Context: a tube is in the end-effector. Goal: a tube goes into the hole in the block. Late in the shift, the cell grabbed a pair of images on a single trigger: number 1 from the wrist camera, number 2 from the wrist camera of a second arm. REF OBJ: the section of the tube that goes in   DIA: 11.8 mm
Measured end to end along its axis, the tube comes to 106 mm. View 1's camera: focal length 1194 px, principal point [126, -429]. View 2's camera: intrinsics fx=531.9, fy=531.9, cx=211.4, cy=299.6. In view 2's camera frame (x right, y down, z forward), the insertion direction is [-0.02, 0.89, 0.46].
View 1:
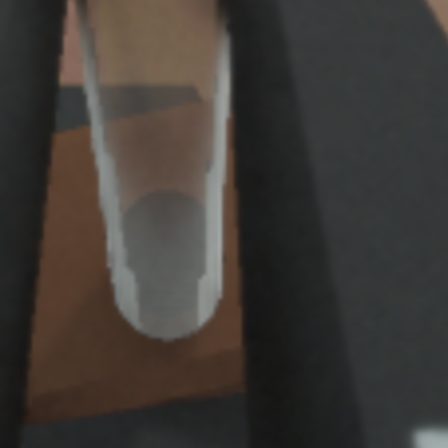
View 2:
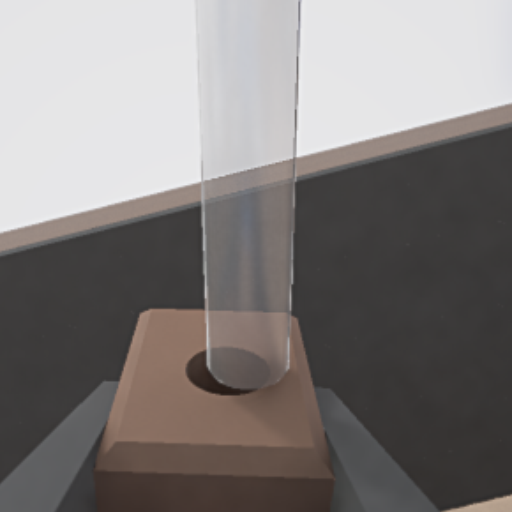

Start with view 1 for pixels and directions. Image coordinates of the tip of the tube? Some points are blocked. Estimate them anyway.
[167, 280]
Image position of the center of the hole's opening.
[166, 251]
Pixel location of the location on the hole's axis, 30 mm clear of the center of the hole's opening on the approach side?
[144, 147]
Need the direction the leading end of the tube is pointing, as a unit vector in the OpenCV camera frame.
[0.04, 0.76, 0.65]
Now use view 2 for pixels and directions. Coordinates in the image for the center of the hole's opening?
[227, 369]
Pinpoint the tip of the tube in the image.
[248, 369]
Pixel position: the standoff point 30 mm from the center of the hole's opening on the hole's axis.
[236, 166]
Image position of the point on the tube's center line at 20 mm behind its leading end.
[247, 238]
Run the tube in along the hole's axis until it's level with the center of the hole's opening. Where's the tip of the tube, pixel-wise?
[247, 372]
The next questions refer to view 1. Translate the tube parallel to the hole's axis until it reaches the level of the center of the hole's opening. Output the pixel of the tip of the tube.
[167, 281]
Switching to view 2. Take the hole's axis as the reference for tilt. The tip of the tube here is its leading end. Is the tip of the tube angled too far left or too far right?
Too far right
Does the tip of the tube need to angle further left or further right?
Further left
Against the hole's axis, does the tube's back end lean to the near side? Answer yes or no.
no
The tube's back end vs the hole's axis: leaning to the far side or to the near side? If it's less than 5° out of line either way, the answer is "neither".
neither
